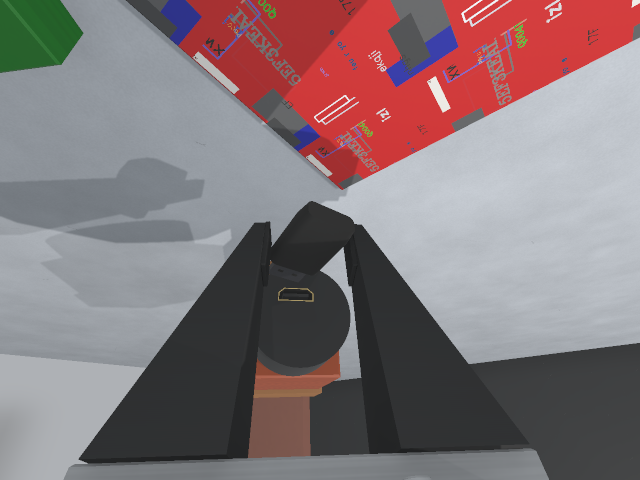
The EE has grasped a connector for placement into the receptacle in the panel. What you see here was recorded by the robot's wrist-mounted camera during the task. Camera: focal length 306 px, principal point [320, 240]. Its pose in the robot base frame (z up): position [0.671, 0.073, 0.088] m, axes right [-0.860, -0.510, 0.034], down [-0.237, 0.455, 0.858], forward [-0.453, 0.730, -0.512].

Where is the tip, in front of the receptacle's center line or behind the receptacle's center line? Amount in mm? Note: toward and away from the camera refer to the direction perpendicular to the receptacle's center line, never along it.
behind, 3 mm
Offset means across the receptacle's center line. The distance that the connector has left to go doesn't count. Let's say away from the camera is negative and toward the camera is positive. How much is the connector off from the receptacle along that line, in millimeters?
-3 mm
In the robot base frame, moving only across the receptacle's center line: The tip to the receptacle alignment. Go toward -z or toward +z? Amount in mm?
+z, 5 mm
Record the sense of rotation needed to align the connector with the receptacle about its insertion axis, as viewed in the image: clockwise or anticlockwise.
anticlockwise
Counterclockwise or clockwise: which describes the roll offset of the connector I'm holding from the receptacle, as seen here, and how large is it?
Clockwise, 3°.
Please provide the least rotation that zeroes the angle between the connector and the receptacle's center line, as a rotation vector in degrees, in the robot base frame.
[-9, -3, 21]
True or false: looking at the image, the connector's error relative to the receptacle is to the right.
False
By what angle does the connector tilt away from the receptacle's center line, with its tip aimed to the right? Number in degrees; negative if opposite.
-18
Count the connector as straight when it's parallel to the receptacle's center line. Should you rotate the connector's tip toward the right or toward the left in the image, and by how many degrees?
Toward the right, 18°
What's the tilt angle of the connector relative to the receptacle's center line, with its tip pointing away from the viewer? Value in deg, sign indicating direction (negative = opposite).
-15
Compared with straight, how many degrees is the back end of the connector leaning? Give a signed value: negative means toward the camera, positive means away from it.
+15°
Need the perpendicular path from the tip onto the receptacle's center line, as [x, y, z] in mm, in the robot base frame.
[-6.3, -2.2, 5.1]
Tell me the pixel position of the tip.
[283, 273]
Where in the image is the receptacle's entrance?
[296, 294]
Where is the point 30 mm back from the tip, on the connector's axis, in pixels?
[321, 229]
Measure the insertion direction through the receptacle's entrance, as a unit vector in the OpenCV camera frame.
[-0.19, 0.51, 0.84]
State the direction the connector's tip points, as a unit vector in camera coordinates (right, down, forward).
[-0.52, 0.59, 0.62]
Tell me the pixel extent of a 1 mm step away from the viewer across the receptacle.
2.2
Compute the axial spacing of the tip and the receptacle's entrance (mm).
10 mm
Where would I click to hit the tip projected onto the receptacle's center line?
[298, 286]
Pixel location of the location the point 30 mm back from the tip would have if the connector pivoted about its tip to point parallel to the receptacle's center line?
[291, 236]
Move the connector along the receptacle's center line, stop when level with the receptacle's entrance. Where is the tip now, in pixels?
[281, 282]
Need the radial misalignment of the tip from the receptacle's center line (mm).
8 mm
